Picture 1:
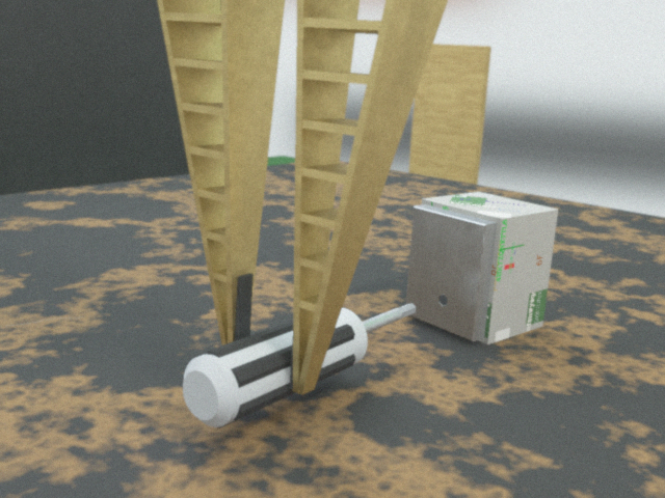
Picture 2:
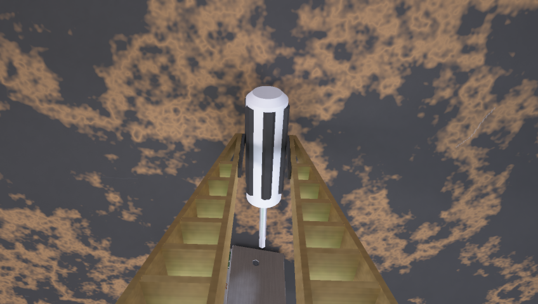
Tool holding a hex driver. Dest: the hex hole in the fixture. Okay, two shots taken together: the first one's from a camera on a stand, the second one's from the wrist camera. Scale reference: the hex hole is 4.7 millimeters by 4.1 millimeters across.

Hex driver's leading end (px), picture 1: (411, 308)
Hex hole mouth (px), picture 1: (442, 300)
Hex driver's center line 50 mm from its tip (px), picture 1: (331, 341)
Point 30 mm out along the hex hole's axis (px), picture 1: (388, 314)
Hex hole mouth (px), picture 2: (255, 262)
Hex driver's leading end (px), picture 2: (262, 245)
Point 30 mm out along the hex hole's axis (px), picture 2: (266, 232)
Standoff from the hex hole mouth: 17.7 mm
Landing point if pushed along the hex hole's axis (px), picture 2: (255, 262)
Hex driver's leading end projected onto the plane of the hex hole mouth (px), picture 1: (442, 300)
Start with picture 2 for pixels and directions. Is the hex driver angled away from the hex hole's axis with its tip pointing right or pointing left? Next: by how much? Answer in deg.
Right, 12 degrees
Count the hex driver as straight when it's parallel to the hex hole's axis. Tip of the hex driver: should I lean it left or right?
Left.
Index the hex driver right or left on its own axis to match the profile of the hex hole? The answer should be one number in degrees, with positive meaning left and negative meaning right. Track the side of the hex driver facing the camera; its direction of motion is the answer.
-1
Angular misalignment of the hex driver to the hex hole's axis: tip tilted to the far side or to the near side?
Far side
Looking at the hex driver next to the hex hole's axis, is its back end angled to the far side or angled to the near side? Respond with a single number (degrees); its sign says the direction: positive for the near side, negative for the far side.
5
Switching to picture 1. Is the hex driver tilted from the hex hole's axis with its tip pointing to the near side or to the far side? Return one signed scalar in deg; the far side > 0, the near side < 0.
12
